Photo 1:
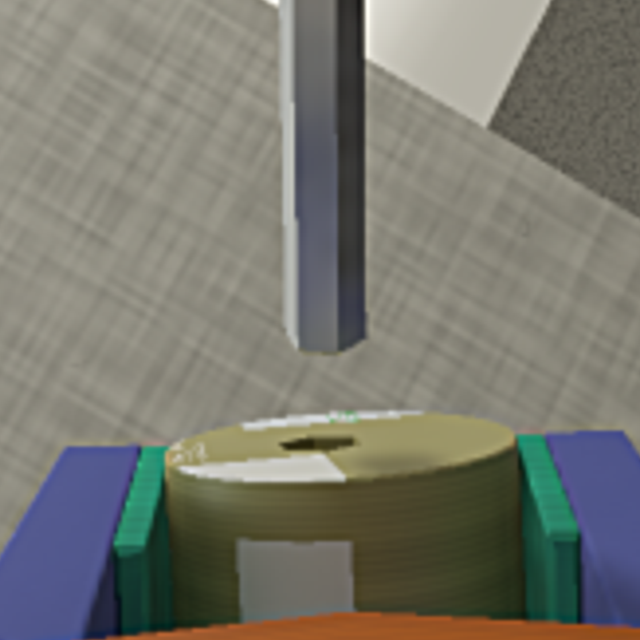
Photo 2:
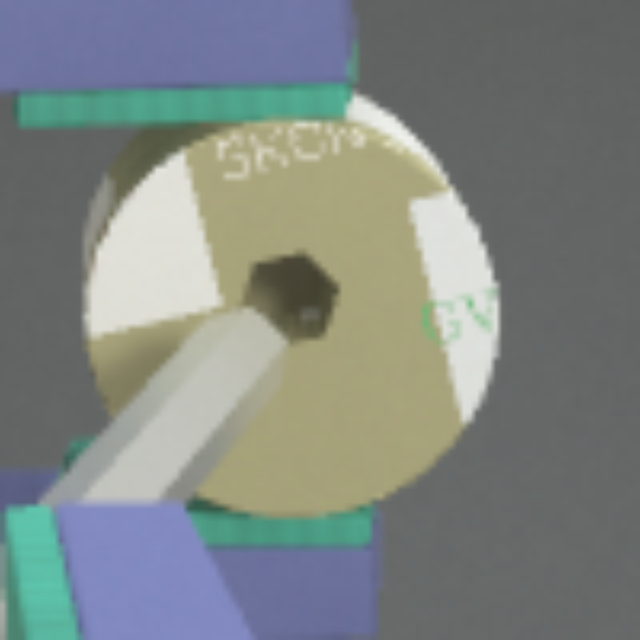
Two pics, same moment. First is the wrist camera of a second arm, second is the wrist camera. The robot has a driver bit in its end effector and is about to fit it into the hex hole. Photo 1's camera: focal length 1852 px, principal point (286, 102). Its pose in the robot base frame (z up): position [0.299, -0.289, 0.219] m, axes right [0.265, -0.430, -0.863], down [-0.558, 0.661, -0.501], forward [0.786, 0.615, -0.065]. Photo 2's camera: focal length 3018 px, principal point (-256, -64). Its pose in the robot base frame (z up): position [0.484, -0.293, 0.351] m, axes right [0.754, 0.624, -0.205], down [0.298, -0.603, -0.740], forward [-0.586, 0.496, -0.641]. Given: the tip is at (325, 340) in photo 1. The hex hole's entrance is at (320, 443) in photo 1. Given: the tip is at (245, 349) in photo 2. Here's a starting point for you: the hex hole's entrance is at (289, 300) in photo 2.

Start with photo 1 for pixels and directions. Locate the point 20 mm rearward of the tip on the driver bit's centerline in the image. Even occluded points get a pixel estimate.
(323, 93)

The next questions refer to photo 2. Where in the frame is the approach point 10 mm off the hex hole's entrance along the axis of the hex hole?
(301, 339)

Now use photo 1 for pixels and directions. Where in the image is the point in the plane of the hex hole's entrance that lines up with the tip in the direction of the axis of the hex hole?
(332, 451)

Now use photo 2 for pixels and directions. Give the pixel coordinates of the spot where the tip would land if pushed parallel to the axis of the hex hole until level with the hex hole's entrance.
(237, 315)

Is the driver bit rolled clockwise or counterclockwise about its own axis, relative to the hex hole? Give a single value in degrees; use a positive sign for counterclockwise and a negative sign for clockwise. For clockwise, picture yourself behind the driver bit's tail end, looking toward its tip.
6.7

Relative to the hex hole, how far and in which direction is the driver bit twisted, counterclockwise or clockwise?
It's twisted 6.7° counterclockwise.

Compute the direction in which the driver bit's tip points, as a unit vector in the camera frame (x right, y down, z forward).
[0.42, -0.20, 0.89]

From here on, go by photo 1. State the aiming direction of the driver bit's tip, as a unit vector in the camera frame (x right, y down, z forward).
[0.02, 0.94, 0.33]

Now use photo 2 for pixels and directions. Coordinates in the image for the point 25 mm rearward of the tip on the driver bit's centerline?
(128, 487)

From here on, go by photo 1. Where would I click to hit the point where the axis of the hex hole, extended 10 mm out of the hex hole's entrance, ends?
(313, 316)

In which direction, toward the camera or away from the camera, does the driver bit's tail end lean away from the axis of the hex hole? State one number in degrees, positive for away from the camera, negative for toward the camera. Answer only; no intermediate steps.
-19.4
